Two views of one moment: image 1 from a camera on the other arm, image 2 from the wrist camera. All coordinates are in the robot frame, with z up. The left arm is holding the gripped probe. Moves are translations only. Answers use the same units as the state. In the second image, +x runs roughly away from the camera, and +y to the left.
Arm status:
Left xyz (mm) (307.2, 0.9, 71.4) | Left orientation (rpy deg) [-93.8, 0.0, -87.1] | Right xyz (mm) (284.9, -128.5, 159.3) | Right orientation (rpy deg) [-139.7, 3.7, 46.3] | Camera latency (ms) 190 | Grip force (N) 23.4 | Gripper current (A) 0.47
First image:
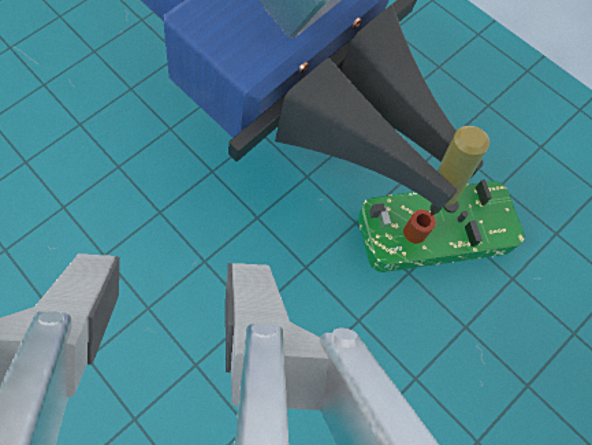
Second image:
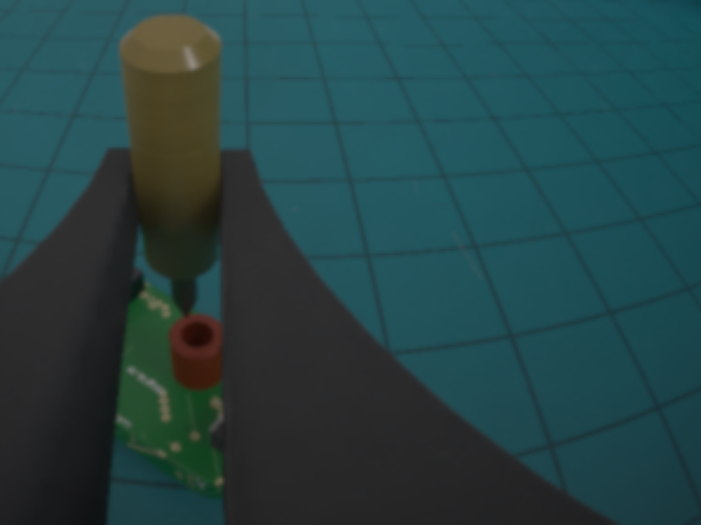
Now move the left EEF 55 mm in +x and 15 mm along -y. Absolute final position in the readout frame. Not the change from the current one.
(362.2, -14.1, 71.4)

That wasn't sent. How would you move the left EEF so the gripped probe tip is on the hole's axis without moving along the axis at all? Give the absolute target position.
(305.9, -1.4, 71.4)
